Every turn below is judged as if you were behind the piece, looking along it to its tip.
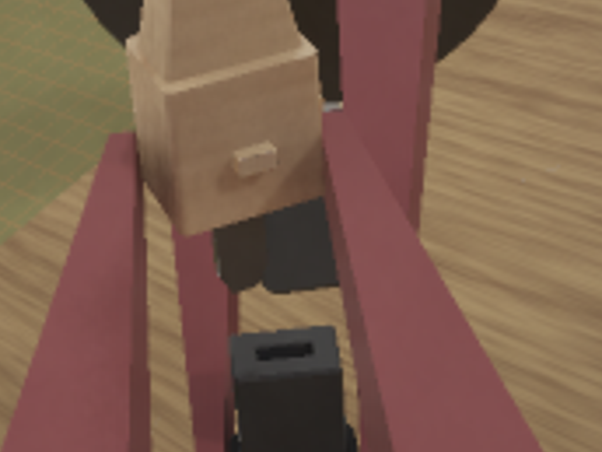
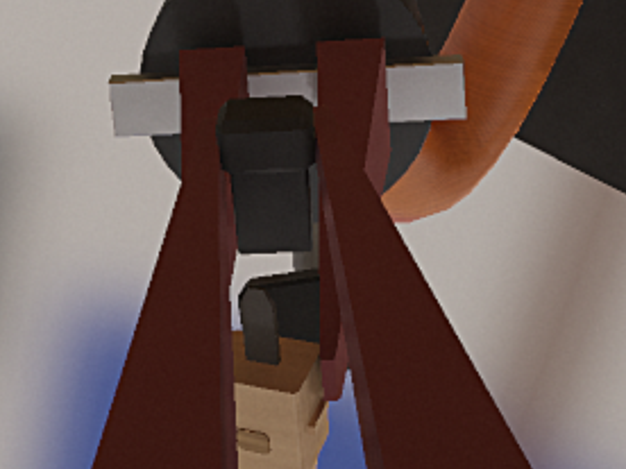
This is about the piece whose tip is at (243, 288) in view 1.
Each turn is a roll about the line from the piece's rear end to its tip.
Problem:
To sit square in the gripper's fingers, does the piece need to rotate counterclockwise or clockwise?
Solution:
Clockwise
